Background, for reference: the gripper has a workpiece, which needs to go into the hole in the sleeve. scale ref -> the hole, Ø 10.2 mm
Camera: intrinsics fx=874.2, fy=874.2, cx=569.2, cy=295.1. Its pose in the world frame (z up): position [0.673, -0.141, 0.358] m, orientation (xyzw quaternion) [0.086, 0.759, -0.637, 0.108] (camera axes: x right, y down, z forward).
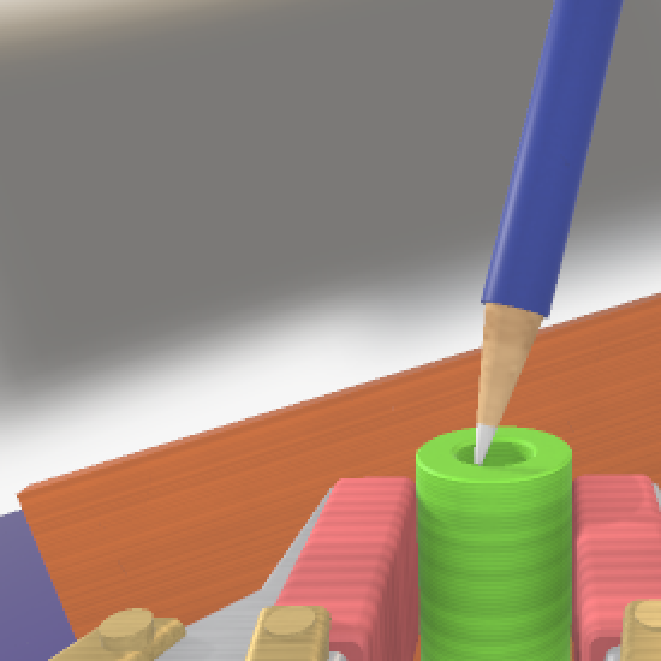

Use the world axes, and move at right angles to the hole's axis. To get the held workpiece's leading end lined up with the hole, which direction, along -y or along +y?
-y
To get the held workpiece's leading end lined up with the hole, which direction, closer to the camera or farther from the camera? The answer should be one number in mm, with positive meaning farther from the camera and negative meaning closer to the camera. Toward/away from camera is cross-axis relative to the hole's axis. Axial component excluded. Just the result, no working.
6
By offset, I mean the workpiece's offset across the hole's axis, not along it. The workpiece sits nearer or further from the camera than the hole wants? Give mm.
Nearer, 6 mm.
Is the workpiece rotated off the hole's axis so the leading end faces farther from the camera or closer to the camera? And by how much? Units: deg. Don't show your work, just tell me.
Closer, 15.7°
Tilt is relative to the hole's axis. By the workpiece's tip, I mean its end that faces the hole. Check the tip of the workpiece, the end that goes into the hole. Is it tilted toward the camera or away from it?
Toward the camera
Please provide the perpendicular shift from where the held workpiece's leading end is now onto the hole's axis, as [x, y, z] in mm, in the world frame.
[-1.5, -5.7, -0.4]
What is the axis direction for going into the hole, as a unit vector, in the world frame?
[0.28, 0.00, -0.96]
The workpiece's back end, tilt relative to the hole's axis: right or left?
Right
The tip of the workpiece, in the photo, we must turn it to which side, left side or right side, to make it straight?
right
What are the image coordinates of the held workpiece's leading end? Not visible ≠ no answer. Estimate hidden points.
[477, 464]
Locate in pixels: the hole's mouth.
[494, 450]
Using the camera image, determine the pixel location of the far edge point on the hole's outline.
[494, 437]
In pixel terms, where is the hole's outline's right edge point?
[533, 449]
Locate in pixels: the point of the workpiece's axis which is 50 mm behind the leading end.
[567, 89]
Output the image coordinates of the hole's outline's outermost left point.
[455, 451]
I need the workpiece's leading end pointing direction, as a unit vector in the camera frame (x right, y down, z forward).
[-0.23, 0.97, -0.12]
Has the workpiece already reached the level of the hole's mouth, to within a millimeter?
Yes
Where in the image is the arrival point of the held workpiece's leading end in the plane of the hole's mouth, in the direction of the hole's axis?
[477, 466]
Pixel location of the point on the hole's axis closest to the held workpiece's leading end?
[494, 448]
